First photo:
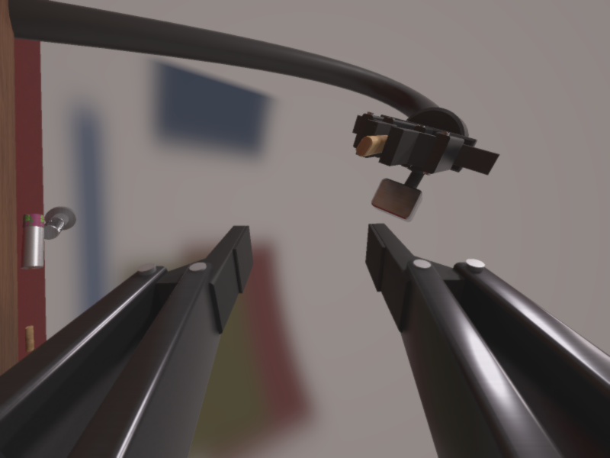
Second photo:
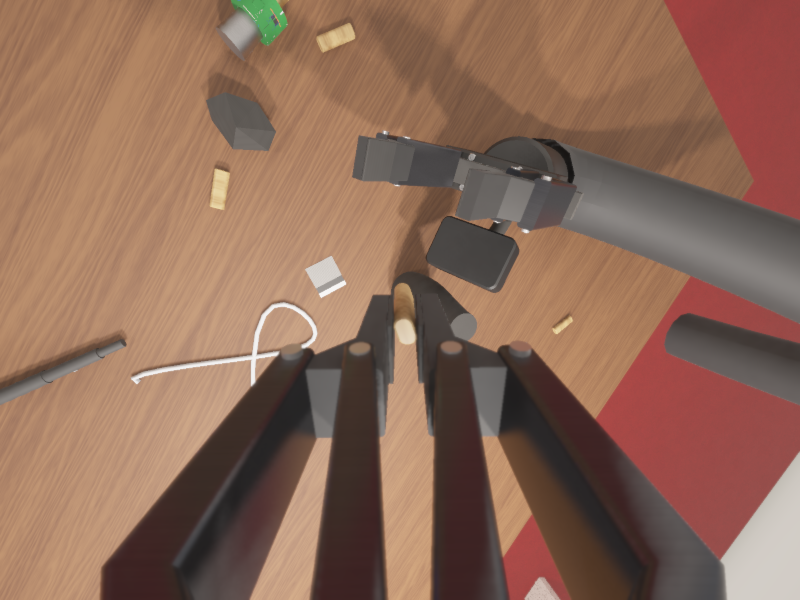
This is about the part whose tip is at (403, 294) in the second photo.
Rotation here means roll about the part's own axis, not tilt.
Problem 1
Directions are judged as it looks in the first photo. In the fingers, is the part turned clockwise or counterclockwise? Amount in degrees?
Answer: 16.8° clockwise
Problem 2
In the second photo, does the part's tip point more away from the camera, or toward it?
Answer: away
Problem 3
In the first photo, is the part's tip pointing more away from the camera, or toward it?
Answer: toward
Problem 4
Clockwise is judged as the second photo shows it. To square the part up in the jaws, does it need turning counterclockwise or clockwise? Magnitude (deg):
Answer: 16.8° clockwise
